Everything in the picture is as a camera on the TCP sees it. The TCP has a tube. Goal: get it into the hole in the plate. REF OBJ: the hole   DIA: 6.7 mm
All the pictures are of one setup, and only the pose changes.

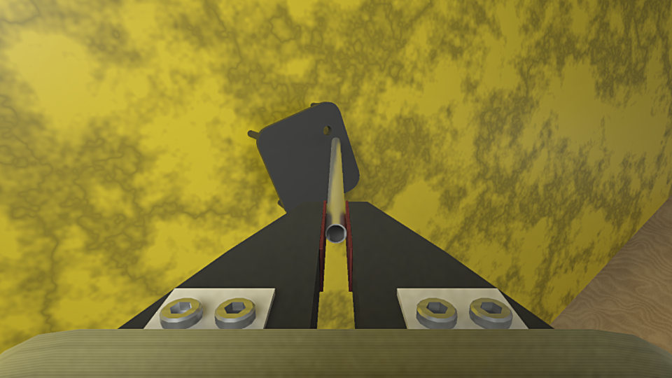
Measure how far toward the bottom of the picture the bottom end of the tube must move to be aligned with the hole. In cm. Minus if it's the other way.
-0.62

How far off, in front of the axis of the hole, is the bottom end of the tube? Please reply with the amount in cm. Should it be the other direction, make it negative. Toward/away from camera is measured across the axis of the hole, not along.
-0.22

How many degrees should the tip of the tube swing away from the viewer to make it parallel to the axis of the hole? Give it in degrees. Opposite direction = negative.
-28

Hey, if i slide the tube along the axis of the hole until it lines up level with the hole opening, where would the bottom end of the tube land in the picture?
[328, 139]

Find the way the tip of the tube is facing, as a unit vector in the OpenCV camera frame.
[0.00, -0.29, 0.96]

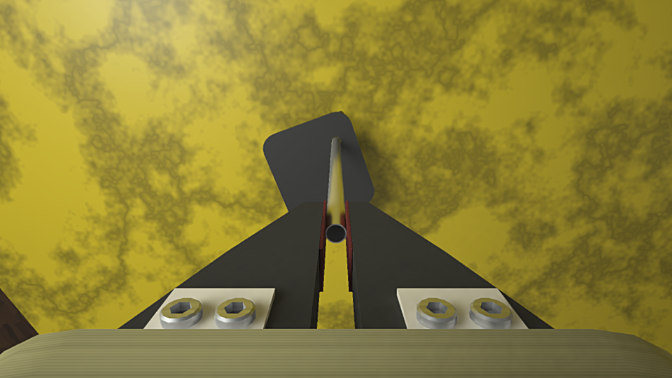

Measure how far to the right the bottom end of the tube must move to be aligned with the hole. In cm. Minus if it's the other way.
0.00

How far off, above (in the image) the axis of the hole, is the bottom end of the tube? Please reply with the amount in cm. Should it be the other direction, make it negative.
0.00

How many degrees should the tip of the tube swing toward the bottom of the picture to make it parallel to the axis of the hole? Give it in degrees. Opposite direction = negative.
0

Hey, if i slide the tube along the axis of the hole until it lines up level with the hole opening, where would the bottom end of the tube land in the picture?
[336, 141]

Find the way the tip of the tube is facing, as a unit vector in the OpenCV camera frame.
[0.00, -0.29, 0.96]

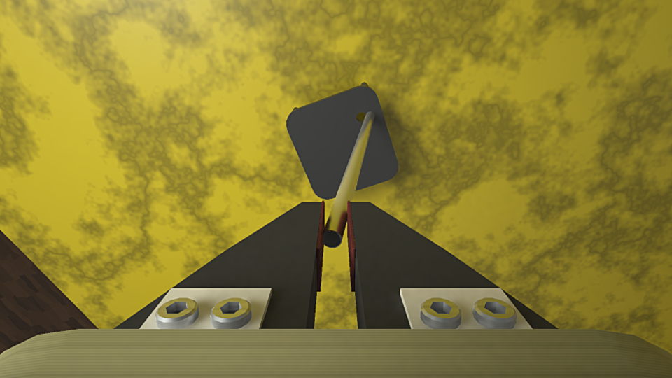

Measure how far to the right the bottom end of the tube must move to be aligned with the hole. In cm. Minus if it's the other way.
-0.59

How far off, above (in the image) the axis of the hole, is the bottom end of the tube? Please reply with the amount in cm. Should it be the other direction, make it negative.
0.10

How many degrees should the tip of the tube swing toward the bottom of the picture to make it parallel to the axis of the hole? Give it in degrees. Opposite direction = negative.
0

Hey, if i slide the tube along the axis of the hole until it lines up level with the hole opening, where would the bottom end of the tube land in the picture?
[370, 115]

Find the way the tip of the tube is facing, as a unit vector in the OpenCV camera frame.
[0.16, -0.40, 0.90]

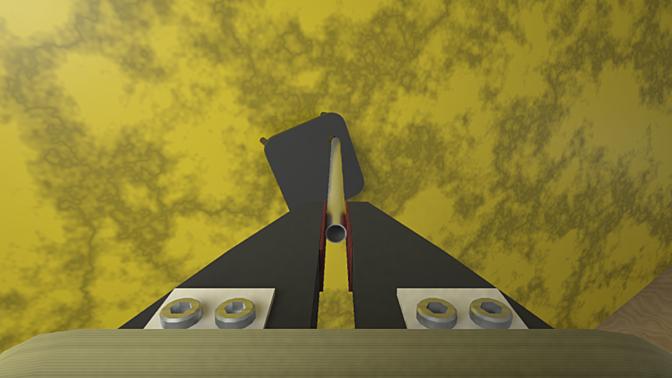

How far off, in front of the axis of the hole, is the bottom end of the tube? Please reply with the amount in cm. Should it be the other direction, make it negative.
0.62

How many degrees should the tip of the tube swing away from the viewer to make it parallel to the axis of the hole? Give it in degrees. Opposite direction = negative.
-19

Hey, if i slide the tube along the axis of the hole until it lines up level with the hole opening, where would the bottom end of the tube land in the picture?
[324, 137]

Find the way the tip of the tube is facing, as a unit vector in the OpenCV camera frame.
[0.00, -0.29, 0.96]

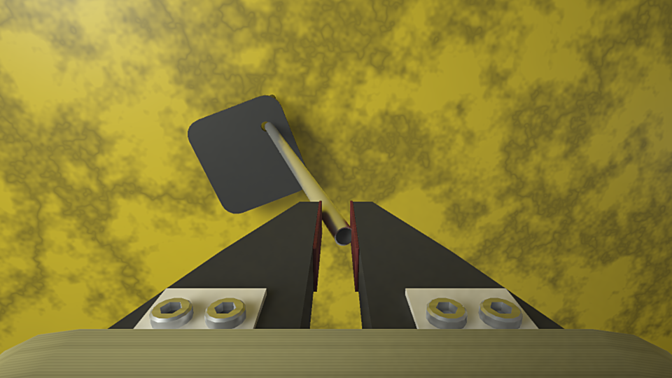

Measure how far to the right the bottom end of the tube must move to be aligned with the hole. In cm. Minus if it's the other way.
-0.22

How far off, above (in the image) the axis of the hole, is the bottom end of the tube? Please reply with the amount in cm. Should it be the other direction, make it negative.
0.00

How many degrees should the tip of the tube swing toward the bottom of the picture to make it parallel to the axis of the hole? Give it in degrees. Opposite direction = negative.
3

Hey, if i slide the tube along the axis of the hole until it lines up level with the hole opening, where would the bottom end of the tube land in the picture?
[269, 126]

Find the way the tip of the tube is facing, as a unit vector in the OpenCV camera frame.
[-0.30, -0.35, 0.89]

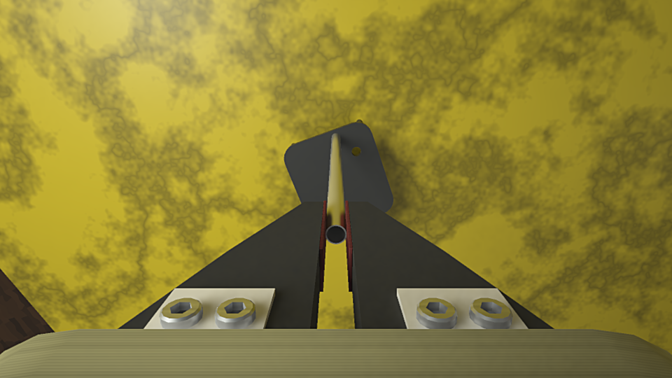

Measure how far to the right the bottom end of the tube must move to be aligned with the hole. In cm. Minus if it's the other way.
1.42

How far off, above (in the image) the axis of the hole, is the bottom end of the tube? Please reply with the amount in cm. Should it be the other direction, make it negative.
0.99

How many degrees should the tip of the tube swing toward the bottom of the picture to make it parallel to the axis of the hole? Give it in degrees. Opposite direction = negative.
0

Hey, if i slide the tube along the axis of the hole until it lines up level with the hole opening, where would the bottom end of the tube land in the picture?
[335, 137]

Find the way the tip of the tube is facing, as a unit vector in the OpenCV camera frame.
[0.00, -0.31, 0.95]

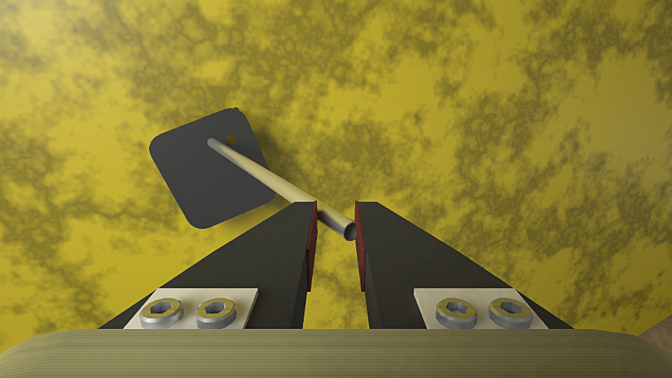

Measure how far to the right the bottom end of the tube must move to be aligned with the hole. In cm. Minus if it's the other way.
1.19

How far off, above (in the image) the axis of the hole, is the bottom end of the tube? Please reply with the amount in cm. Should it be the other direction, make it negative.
-0.01

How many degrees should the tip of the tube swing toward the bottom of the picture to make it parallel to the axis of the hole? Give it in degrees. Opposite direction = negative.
1

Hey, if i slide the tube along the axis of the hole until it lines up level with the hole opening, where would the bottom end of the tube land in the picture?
[213, 140]

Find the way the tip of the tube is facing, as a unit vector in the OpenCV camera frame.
[-0.53, -0.27, 0.81]

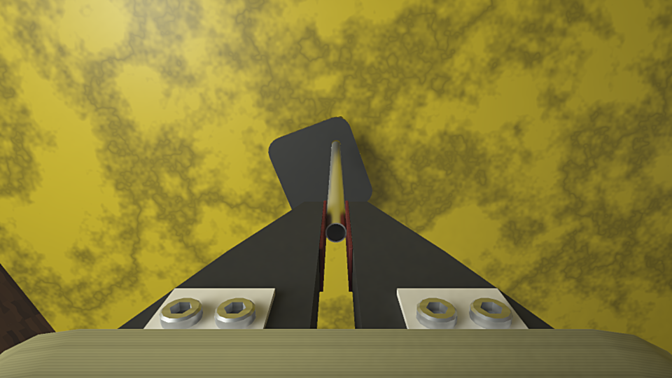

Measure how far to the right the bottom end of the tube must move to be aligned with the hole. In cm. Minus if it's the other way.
0.01

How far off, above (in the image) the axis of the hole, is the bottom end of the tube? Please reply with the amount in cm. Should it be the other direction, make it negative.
0.22

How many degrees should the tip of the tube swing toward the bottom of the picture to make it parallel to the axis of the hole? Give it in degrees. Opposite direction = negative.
0

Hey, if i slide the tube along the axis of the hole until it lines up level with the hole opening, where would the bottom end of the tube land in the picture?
[336, 141]

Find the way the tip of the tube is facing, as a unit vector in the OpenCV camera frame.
[0.00, -0.27, 0.96]
